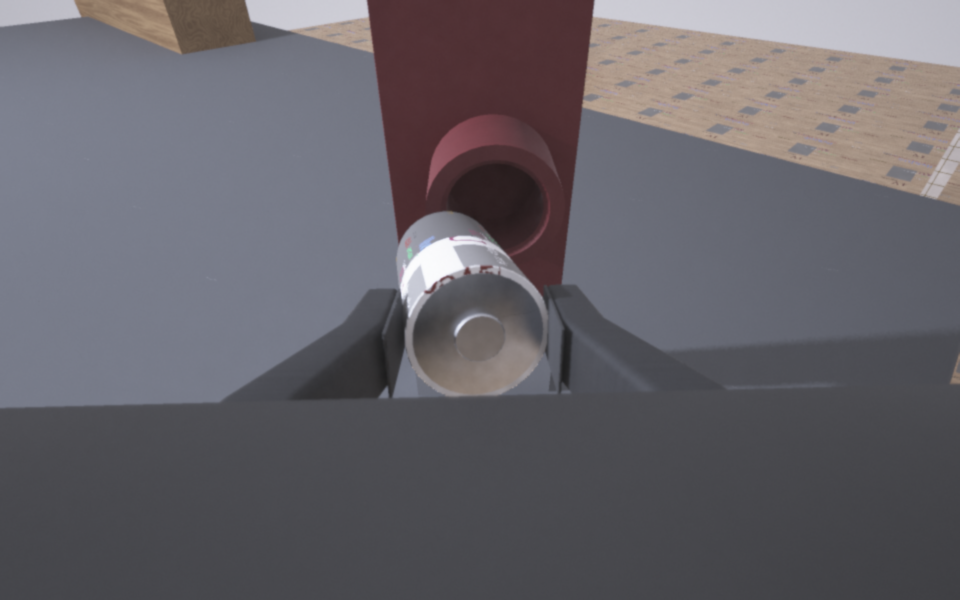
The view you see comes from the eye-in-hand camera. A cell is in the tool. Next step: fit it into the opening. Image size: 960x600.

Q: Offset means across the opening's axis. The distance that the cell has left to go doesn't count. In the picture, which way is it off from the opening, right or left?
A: left
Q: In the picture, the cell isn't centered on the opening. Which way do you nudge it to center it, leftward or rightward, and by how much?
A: Rightward, 16.9 mm
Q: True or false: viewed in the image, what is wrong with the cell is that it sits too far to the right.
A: False
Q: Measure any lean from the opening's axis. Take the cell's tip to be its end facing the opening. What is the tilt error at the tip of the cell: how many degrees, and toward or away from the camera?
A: 17° away from the camera
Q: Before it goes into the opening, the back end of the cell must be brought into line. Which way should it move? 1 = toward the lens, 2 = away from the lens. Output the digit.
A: 2
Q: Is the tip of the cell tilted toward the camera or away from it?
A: away
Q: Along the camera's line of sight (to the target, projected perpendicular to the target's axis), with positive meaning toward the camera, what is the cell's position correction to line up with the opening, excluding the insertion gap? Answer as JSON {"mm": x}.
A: {"mm": 11.1}
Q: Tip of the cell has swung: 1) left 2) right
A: 1
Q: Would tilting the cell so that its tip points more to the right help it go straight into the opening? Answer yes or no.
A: yes
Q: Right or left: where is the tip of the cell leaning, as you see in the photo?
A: left
